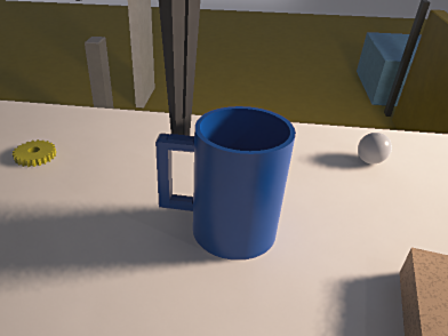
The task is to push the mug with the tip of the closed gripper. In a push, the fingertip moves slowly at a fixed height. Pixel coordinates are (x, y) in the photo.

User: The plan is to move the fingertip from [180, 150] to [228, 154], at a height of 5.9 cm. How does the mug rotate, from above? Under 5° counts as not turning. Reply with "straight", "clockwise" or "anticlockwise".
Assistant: clockwise

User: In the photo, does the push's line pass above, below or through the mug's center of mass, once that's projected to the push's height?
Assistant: Above it

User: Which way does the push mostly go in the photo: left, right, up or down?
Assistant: right
